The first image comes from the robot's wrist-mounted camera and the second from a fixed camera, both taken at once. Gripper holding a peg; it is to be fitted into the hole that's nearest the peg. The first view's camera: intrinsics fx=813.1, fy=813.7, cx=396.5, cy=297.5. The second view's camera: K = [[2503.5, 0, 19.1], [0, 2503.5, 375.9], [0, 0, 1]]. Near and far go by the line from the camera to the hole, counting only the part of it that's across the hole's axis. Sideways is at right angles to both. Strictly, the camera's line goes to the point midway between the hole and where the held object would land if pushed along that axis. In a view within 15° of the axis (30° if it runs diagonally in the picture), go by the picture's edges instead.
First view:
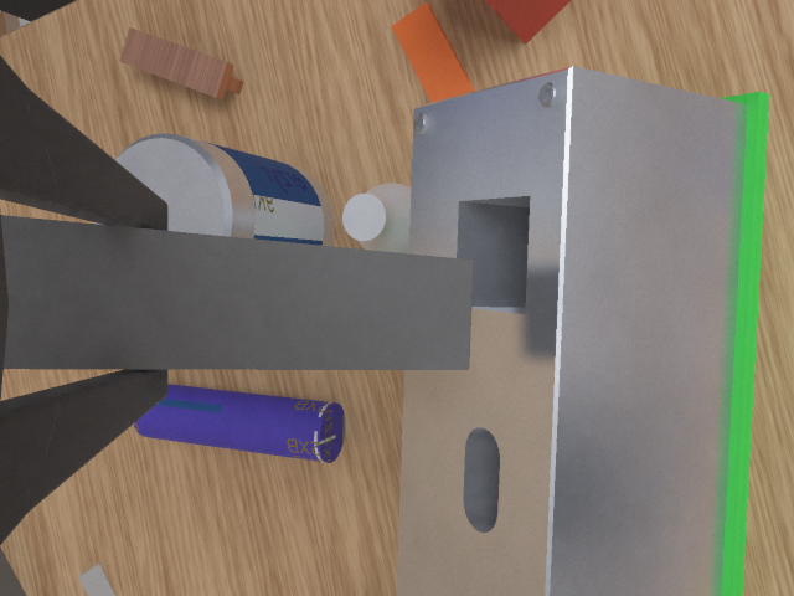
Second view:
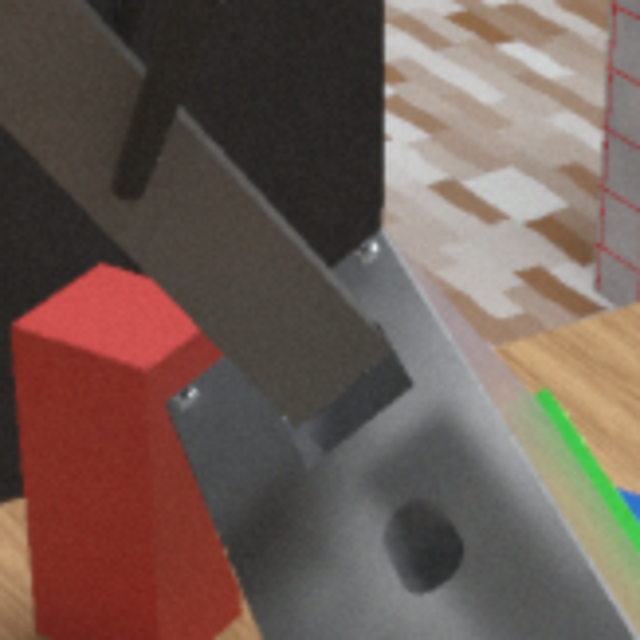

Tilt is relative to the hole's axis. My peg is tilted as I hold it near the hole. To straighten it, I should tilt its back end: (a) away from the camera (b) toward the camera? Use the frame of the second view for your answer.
b
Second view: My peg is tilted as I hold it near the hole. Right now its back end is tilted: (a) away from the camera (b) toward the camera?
a
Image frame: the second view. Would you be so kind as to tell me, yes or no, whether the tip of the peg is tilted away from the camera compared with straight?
No
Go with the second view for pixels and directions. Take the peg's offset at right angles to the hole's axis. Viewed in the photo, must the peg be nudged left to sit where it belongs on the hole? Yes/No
Yes
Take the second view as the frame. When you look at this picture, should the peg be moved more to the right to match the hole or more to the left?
left
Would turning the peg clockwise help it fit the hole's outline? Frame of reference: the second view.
Yes.
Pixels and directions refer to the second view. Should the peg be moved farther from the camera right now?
Yes
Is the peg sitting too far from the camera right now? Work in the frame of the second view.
No
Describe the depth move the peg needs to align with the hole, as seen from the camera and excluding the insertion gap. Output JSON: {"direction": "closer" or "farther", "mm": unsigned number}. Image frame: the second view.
{"direction": "farther", "mm": 14.3}
